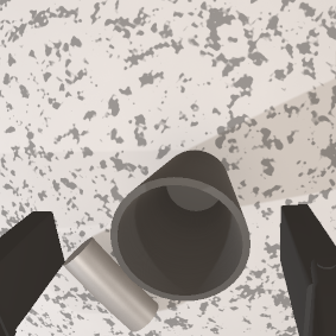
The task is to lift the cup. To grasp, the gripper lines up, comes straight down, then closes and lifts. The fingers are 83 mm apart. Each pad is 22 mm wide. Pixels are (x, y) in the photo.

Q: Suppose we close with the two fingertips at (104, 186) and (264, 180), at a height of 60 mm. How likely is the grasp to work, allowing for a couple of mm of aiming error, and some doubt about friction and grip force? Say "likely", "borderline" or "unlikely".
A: borderline
